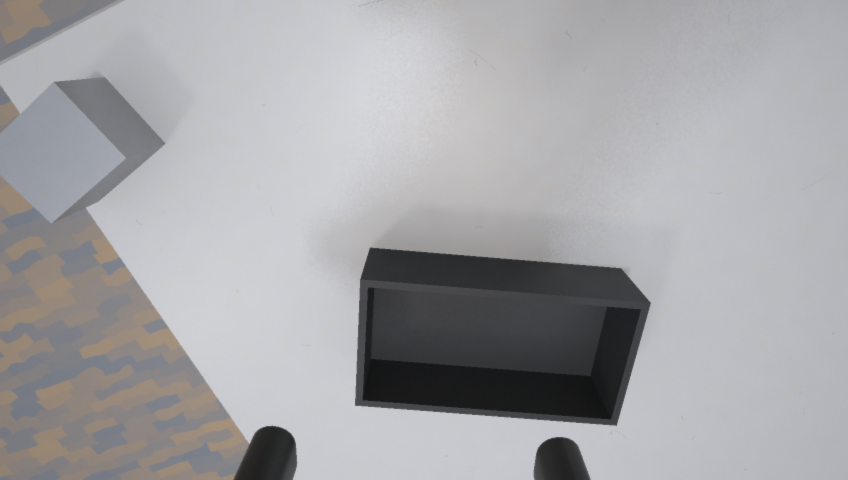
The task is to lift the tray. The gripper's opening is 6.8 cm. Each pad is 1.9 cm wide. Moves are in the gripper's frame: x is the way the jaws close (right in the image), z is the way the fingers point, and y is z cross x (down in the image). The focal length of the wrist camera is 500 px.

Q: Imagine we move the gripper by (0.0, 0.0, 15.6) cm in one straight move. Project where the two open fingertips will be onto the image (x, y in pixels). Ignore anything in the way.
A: (364, 247) and (482, 251)

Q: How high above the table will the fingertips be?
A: -0.3 cm

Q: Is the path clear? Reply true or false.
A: false

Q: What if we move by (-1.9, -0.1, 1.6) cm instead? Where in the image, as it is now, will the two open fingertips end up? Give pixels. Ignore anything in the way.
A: (250, 408) and (465, 417)
